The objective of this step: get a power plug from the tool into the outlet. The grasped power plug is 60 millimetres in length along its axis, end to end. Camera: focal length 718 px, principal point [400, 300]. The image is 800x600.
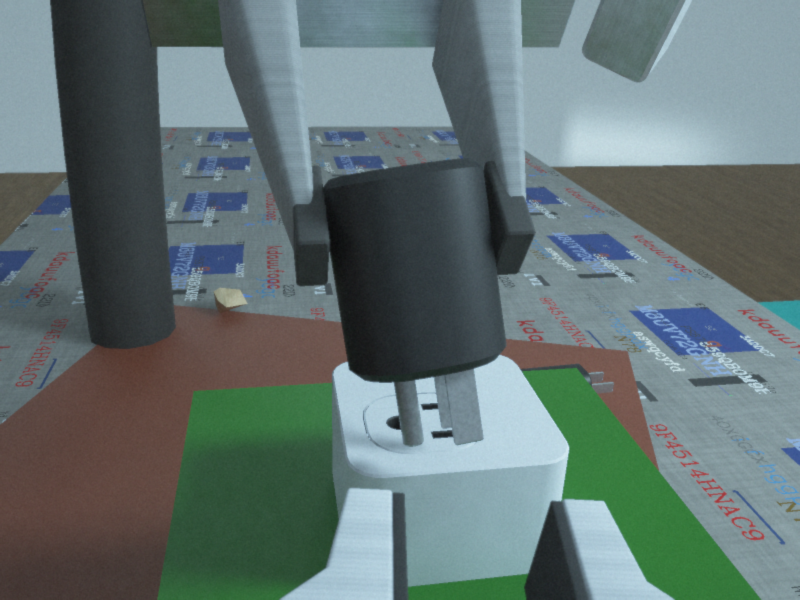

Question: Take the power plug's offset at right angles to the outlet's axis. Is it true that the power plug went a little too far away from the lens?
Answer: No
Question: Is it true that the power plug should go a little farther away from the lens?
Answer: Yes
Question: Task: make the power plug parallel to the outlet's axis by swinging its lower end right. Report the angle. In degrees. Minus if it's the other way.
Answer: -11
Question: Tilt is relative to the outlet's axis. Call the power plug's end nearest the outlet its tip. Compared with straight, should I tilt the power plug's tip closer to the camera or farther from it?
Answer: Farther from the camera.
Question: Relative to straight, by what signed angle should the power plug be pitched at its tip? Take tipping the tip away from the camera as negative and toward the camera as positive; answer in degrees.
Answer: -16°
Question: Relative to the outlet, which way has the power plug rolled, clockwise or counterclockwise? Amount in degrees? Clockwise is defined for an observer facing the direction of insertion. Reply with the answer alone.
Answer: counterclockwise, 1°
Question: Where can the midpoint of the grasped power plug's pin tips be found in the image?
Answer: [439, 438]
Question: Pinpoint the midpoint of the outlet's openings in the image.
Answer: [421, 420]
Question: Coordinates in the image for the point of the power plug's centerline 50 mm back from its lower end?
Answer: [406, 215]
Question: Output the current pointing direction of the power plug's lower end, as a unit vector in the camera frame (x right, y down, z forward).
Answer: [0.15, 0.98, 0.12]
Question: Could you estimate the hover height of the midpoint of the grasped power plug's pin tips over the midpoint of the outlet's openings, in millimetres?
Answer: 7.9 mm
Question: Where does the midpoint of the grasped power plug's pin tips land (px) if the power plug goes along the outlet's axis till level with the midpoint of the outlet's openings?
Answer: [437, 467]
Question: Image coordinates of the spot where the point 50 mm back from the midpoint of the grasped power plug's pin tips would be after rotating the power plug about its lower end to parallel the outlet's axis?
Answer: [453, 223]
